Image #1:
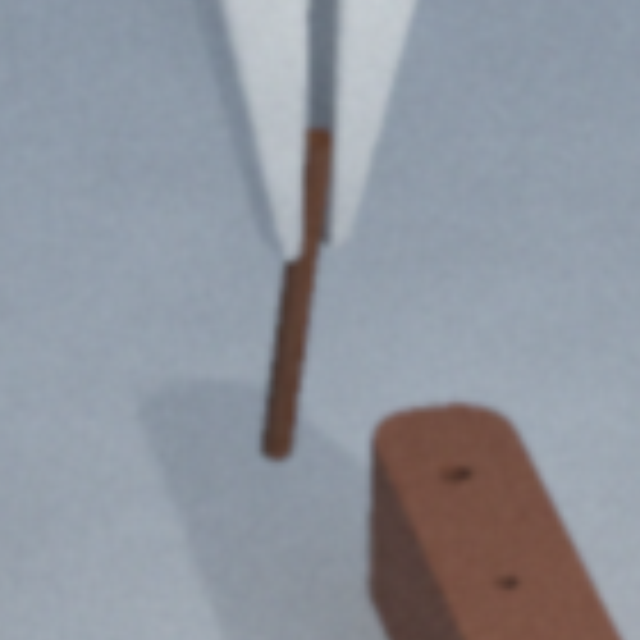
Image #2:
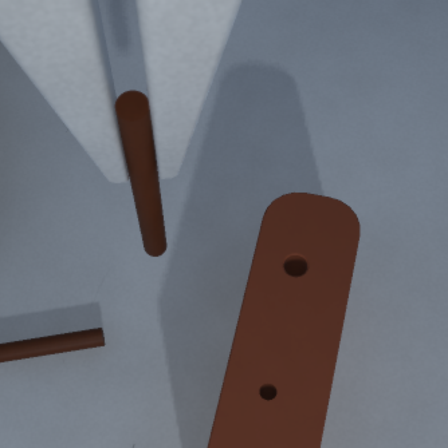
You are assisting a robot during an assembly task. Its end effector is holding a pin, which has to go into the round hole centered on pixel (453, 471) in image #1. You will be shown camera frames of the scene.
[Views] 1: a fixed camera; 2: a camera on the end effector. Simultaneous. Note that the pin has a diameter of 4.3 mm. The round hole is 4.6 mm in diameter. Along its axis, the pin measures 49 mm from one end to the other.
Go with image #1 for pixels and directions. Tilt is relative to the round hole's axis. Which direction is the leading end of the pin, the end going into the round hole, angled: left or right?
left
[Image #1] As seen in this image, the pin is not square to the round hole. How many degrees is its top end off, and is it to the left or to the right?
5 degrees, to the right
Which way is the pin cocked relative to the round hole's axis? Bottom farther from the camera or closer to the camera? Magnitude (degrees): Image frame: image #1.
5 degrees farther
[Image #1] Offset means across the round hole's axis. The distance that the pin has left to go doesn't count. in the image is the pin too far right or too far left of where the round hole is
too far left
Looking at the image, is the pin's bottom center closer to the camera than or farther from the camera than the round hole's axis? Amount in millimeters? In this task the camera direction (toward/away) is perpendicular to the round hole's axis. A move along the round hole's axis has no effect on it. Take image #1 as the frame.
13.4 mm closer
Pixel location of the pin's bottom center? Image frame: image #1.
[276, 450]
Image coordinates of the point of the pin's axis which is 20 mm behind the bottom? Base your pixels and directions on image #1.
[292, 325]
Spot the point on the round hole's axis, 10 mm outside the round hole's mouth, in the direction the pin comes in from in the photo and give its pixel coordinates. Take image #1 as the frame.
[455, 406]
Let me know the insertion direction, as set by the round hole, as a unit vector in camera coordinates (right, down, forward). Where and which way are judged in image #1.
[-0.08, 0.87, 0.49]
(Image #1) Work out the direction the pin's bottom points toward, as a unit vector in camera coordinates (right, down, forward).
[-0.17, 0.82, 0.55]
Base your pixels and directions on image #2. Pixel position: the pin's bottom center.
[155, 245]
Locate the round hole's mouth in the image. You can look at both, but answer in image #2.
[295, 265]
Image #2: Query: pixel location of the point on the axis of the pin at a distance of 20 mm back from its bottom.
[148, 201]
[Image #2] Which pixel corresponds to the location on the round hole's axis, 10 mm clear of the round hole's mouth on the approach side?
[300, 241]
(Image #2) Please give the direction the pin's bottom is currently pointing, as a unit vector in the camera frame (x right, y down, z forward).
[0.03, 0.26, 0.97]
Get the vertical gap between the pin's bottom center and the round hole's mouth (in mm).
11.1
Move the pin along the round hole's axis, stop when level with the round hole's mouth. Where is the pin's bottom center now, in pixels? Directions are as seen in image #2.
[160, 271]
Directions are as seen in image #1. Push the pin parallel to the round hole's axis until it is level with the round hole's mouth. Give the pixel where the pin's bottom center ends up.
[274, 523]
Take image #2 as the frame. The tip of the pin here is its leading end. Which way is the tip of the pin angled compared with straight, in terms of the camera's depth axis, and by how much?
Away from the camera, 7°
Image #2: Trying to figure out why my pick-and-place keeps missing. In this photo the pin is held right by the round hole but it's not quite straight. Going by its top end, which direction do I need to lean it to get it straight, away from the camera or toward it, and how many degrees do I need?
Away from the camera, 7°
